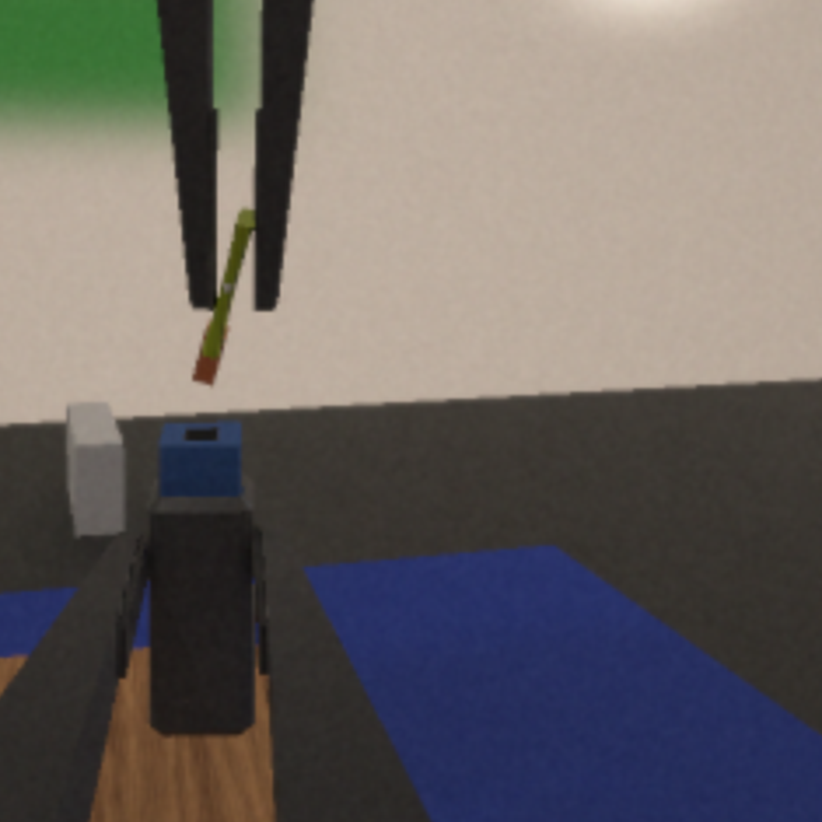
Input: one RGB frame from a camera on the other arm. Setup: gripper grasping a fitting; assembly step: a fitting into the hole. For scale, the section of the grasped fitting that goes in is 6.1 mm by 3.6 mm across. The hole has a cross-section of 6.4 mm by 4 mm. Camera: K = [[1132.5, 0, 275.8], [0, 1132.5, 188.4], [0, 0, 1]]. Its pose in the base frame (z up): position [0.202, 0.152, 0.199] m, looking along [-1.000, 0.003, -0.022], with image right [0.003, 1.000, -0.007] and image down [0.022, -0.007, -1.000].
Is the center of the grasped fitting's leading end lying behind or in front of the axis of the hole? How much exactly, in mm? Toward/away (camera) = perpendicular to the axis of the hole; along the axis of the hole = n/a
34.6 mm behind
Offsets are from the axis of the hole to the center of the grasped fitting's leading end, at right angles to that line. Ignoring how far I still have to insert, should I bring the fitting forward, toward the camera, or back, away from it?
I should bring it forward.
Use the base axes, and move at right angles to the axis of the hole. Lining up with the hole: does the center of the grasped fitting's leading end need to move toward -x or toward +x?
+x
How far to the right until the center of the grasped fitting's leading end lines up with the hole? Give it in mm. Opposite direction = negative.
-0.6
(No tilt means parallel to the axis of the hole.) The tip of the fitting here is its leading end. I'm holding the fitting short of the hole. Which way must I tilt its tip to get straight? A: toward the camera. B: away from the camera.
A
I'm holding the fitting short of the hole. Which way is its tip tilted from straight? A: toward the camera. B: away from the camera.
B
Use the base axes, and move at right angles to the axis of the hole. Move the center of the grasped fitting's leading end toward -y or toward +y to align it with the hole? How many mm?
1.6 mm +y
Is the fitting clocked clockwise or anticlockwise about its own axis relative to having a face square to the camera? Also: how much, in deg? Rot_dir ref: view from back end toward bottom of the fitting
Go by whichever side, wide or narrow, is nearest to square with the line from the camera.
Hard to tell from this view: somewhere between 37° clockwise and 8° anticlockwise. A closer look or another angle would help.
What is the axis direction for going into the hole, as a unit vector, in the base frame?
[0.00, 0.00, -1.00]
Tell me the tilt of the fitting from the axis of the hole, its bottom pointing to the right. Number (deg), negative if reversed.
-14
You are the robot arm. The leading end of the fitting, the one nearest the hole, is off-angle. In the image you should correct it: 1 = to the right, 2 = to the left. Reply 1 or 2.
1
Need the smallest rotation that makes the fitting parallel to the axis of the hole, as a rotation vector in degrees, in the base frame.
[15, -16, 0]
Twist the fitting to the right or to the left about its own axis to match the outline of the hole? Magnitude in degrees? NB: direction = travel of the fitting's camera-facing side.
Hard to tell from this view: probably between 21° left and 23° right. I'd look again from closer, or from another side.
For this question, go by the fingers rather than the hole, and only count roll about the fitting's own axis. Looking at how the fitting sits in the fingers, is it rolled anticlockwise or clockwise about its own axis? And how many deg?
Unclear from this view: probably between 20° clockwise and 25° anticlockwise. I'd look again from closer, or from another side.
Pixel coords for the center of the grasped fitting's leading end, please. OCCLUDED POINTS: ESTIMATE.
[204, 375]
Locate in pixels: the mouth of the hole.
[201, 433]
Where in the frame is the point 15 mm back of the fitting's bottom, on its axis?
[226, 294]
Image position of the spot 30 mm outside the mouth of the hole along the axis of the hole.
[199, 212]
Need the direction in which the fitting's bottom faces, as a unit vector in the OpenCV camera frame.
[-0.25, 0.92, 0.29]
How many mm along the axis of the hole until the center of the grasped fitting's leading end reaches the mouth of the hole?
1.4 mm
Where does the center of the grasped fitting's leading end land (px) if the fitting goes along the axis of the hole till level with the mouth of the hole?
[204, 383]
